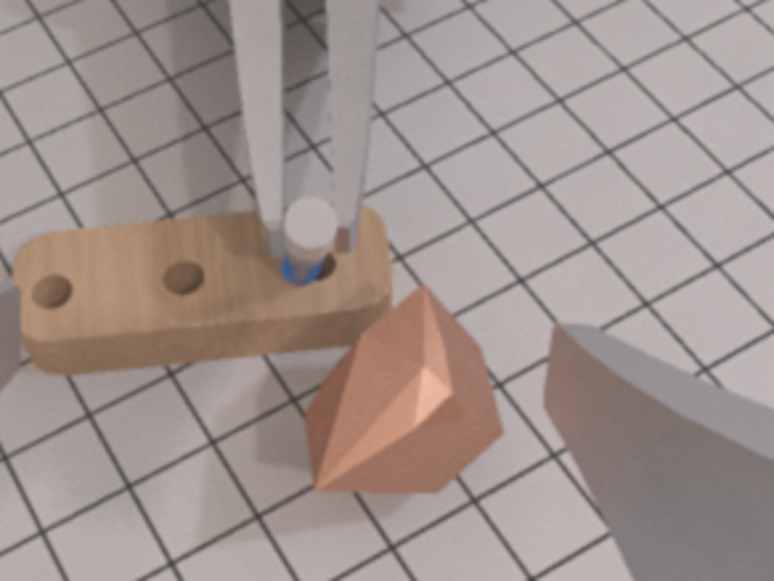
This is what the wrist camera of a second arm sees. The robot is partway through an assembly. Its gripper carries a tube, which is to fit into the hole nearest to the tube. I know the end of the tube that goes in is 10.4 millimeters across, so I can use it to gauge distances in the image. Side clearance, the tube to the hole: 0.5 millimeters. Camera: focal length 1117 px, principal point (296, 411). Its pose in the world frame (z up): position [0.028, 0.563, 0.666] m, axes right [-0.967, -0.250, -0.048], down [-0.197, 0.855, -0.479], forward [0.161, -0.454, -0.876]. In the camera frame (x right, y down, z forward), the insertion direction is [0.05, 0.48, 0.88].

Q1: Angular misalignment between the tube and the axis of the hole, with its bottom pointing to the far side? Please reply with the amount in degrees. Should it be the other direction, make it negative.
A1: 20
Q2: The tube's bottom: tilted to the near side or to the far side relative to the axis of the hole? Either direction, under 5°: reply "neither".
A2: Far side
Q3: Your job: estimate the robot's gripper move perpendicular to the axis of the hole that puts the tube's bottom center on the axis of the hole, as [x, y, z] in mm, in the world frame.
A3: [-3.0, -4.1, 0.0]
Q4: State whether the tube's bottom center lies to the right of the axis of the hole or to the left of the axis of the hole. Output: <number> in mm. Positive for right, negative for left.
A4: -4.0
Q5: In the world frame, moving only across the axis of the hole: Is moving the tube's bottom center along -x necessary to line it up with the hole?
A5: Yes
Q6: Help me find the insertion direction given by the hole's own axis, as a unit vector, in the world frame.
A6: [0.00, 0.00, -1.00]
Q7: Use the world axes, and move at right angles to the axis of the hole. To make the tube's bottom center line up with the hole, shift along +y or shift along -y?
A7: -y
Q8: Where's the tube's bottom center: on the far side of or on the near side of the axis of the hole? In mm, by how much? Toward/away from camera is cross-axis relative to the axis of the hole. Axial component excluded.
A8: 3.0 mm to the near side
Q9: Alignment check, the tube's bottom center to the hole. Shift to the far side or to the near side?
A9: Far side
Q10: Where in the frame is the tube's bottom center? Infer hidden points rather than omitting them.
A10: (300, 268)
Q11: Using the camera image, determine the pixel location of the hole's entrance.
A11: (315, 264)
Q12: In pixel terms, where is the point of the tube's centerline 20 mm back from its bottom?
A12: (305, 246)
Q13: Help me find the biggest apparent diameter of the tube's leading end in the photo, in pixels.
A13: 35
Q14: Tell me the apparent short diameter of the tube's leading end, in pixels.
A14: 33
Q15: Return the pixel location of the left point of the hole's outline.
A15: (294, 265)
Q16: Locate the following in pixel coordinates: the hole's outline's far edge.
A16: (314, 247)
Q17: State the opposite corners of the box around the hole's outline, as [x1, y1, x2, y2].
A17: [294, 247, 336, 281]
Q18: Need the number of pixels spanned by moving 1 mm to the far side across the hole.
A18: 3.0
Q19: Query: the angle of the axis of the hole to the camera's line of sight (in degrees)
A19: 36
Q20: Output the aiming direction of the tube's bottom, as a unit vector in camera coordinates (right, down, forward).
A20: [-0.06, 0.15, 0.99]
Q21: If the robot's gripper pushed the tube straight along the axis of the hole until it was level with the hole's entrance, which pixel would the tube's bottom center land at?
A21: (300, 274)
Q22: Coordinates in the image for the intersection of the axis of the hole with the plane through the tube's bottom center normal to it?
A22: (314, 258)
